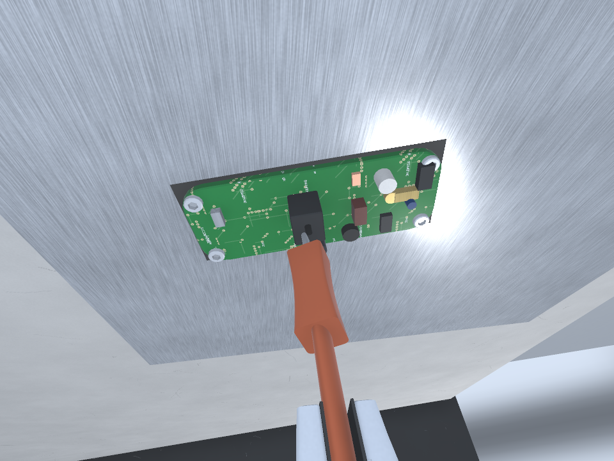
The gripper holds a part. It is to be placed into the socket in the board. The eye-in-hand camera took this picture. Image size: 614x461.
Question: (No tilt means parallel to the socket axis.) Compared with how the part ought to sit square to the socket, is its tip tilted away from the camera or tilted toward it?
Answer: Away from the camera

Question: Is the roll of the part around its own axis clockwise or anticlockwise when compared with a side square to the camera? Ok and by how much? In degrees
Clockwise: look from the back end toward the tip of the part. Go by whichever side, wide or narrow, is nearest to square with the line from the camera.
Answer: 13° anticlockwise

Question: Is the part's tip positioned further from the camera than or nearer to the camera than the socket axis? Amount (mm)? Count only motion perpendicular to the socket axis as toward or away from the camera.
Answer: 2.8 mm further

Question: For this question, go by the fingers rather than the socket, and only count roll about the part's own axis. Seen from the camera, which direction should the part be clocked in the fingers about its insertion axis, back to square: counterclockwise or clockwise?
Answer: clockwise

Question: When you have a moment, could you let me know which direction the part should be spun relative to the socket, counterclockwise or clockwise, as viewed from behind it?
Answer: Clockwise

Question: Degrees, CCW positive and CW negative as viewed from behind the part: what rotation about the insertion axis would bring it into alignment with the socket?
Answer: -13°
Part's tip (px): (305, 236)
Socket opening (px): (308, 229)
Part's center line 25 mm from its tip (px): (313, 284)
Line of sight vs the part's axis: 38°
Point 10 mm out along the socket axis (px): (312, 249)

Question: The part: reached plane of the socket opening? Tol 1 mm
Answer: Yes
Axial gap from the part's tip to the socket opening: 0.4 mm
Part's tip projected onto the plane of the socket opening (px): (305, 235)
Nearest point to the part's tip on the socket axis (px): (308, 230)
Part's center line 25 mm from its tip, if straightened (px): (314, 290)
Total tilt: 7°
